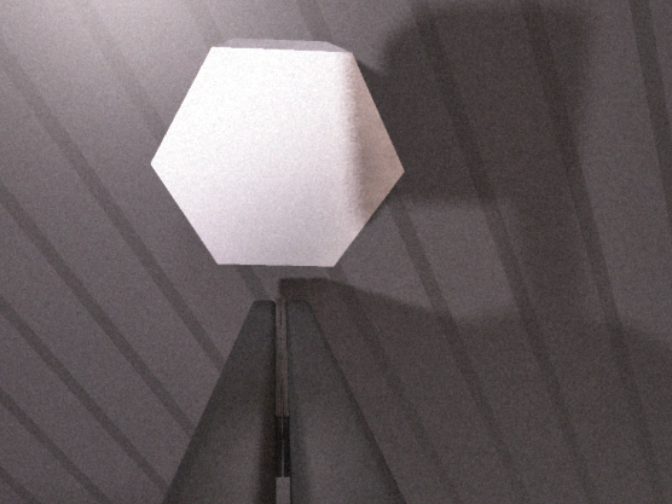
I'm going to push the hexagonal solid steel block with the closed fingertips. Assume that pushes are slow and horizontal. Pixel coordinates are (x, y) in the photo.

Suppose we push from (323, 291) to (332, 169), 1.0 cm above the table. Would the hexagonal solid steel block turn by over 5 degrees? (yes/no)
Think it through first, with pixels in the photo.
In the photo, it goes mostly up.
The center of mass is at (278, 139). Projected to the push's height, it's at (278, 129).
The push's line passes right of the center of mass.
Pushing up, right of the center of mass, turns it counterclockwise.
Answer: yes
